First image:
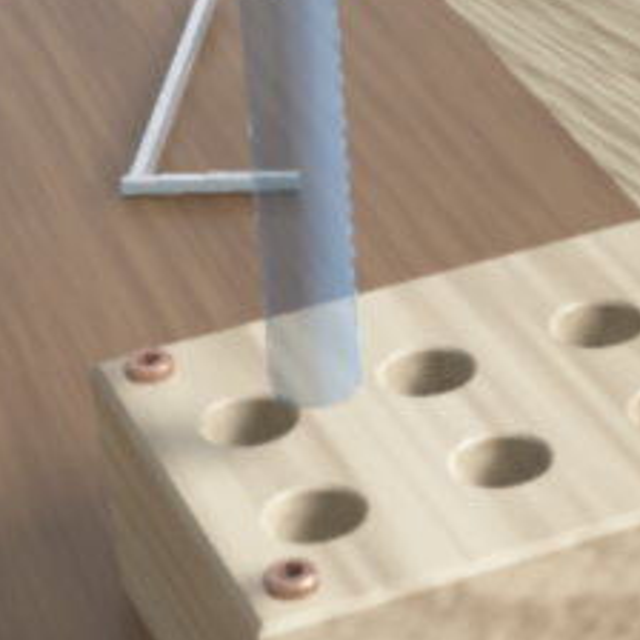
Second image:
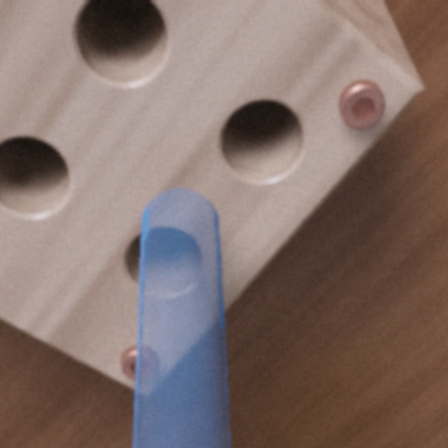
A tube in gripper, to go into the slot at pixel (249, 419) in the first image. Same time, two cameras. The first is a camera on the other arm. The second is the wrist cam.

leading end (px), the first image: (316, 389)
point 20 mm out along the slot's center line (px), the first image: (226, 251)
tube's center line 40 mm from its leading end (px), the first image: (288, 16)
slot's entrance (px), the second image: (164, 263)
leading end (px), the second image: (180, 220)
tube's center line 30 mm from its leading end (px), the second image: (181, 384)
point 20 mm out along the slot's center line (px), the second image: (174, 359)
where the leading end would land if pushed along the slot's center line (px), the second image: (176, 189)
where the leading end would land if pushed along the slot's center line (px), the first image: (323, 449)
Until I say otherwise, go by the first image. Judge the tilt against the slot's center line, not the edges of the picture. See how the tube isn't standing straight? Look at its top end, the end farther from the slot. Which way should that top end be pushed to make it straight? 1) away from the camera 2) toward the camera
2
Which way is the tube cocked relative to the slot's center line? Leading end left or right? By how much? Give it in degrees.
left, 2 deg
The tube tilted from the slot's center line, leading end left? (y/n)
yes
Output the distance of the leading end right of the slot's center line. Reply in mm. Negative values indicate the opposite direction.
7
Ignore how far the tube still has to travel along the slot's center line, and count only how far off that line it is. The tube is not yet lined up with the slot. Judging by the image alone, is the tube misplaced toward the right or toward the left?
Toward the right
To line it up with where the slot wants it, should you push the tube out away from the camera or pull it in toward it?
Push out
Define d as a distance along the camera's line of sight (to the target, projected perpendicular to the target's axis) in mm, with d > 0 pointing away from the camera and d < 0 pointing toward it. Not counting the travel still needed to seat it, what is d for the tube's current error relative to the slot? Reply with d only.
-8
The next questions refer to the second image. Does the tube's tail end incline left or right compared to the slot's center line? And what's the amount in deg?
left, 4 deg
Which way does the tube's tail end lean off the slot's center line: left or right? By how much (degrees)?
left, 4 deg
